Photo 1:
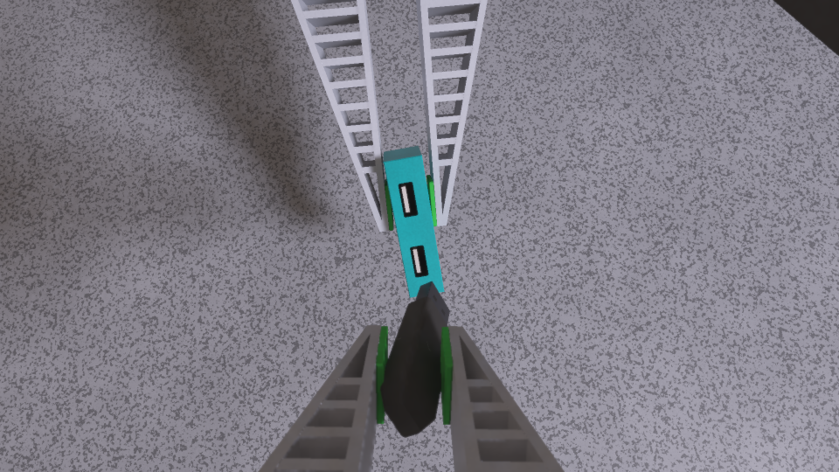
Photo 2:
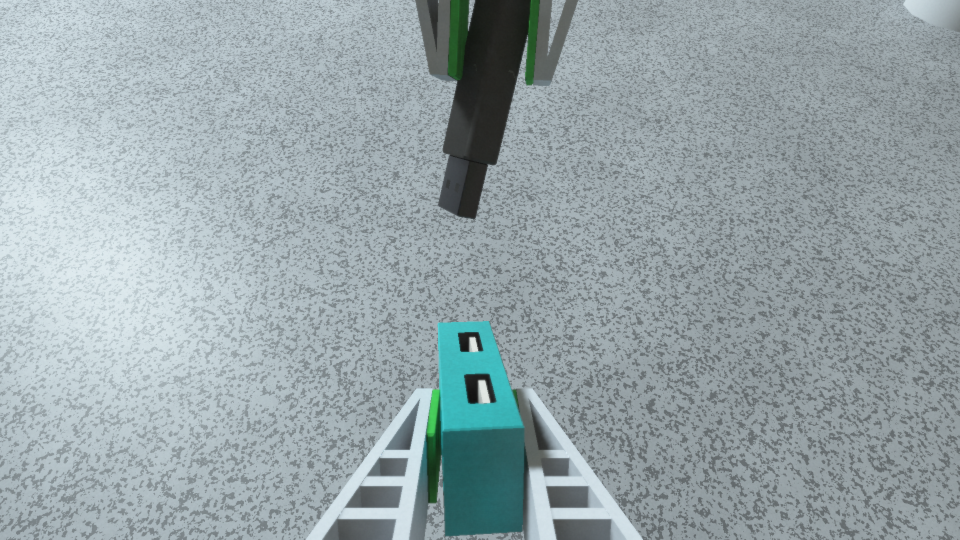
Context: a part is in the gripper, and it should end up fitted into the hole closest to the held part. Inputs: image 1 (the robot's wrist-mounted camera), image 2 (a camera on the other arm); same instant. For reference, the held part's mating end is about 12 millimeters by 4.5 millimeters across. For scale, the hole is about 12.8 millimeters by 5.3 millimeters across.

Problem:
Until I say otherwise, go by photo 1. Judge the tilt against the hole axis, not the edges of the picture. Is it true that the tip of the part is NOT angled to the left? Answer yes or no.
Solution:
yes
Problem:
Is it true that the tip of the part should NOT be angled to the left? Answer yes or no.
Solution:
no
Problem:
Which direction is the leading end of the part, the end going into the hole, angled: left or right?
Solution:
right
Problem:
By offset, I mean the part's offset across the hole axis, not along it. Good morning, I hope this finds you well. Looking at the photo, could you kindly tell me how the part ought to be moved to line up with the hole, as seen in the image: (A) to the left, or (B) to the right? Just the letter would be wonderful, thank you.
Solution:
A
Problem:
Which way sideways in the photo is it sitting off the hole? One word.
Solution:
right
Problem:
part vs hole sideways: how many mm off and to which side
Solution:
3 mm, right
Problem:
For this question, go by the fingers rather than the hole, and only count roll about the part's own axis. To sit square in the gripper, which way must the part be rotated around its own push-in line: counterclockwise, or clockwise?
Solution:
It must be rotated clockwise, by 30.4 degrees.
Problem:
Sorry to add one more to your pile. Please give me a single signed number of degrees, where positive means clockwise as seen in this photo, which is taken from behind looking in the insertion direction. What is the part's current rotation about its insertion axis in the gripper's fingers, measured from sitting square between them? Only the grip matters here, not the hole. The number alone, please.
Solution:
-30.4
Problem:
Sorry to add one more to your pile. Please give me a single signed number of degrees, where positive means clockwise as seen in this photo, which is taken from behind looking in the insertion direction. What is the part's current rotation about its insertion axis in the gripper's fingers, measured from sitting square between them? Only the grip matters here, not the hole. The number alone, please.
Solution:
-30.4
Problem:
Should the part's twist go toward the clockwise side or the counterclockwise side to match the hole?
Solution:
clockwise
